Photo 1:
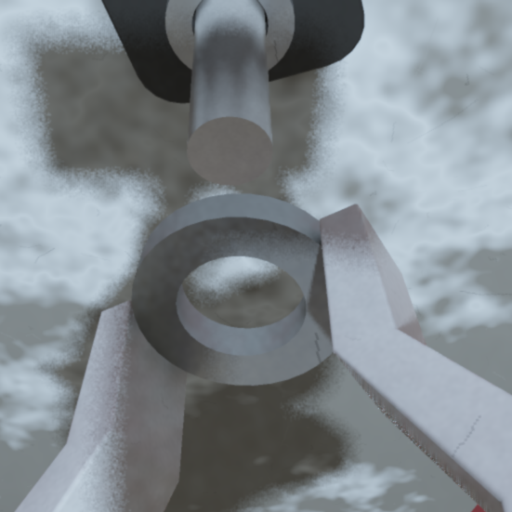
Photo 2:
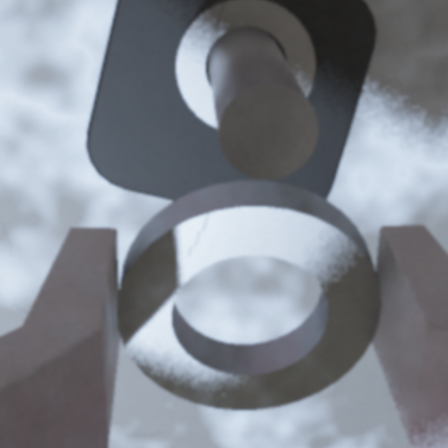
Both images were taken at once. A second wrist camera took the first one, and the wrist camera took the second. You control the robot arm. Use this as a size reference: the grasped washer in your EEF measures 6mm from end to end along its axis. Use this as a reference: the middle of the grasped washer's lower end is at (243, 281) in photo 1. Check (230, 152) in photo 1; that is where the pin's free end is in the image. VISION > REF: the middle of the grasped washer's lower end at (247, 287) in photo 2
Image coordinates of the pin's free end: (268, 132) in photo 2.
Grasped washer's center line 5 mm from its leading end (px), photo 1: (241, 305)
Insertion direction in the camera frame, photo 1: [-0.02, -0.72, 0.69]
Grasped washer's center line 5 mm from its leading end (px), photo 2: (249, 314)
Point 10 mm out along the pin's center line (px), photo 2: (275, 152)
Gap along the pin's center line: 40 mm
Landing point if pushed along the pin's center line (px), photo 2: (228, 171)
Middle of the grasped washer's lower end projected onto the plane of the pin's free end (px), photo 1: (240, 112)

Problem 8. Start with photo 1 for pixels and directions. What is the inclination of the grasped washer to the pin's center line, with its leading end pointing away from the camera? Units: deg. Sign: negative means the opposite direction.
9

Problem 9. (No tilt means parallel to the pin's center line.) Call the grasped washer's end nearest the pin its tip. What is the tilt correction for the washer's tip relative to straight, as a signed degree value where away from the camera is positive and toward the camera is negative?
-9°

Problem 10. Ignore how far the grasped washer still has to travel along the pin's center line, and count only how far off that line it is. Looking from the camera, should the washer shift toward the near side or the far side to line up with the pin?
Far side

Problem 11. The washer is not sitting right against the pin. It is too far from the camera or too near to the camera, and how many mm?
Too near to the camera, by 9 mm.

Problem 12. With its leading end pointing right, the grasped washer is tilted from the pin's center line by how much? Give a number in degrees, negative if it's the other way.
4

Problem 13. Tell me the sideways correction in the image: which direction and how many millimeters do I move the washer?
Left, 2 mm

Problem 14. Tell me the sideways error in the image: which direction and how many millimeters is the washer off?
Right, 2 mm

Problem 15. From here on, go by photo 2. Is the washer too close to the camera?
No.

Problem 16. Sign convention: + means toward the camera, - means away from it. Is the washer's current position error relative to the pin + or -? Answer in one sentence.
The error is -.
